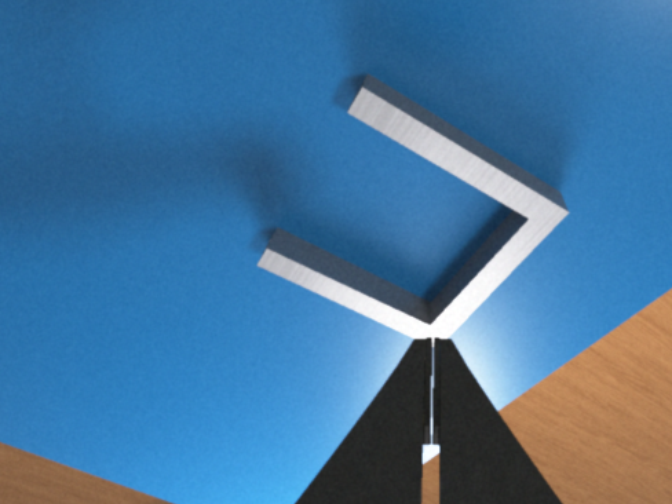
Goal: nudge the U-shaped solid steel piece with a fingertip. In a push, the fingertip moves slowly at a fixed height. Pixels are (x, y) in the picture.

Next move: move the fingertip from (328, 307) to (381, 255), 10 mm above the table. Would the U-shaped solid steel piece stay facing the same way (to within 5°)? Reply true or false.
false
